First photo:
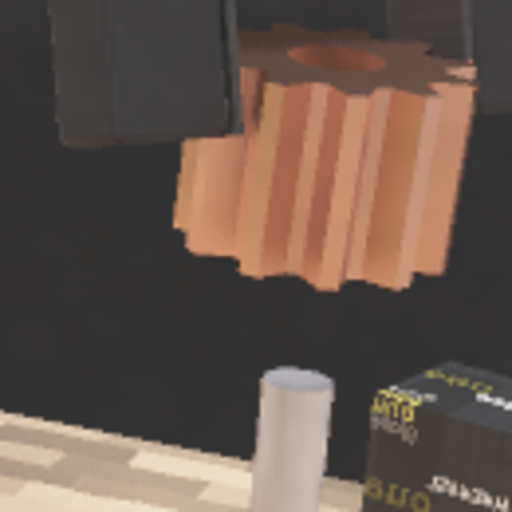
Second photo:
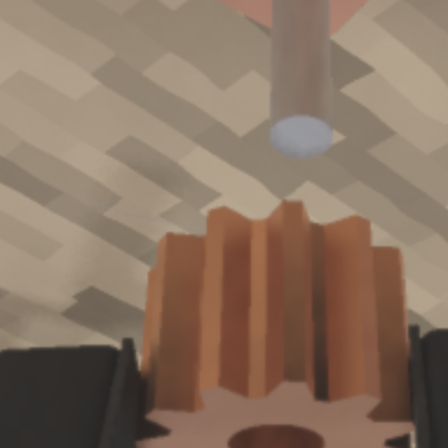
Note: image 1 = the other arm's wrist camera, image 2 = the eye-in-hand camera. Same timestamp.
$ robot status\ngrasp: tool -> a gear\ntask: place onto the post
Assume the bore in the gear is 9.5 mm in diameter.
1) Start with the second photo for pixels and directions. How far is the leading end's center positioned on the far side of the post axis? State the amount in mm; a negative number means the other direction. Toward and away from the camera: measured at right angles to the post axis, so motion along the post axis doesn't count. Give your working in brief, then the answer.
The second photo: leading end at (276, 272), post at (301, 137)
The first photo: leading end at (308, 242), post at (298, 380)
Let g be the gap along the axis, d the offset away from the second photo's camera, and s the offset to the right in the second photo
s ≈ -2.7 mm
In the second photo it looks 14.4 mm out along the axis: 0.75 g + 0.67 d + 0.01 s = 14.4
In the first photo it looks 14.1 mm out along the axis: 0.95 g - 0.27 d + 0.18 s = 14.1
Solving: g = 16.3 mm, d = 3.3 mm
Final answer: 3.3
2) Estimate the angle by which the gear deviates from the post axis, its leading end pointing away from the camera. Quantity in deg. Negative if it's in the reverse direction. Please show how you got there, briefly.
If it were straight, the gear would be seen about 55° from end-on
It's seen about 59° from end-on
Its tail end leans 59 - 55 = 4° further from the camera, so its leading end points nearer to the camera
Final answer: -4
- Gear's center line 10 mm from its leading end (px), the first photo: (323, 148)
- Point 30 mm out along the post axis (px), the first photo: (327, 103)
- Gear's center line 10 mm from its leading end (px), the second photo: (276, 357)
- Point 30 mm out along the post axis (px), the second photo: (302, 368)
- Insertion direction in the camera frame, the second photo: [0.01, -0.75, 0.66]
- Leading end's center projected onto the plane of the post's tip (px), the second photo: (278, 156)
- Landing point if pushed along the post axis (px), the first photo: (292, 393)
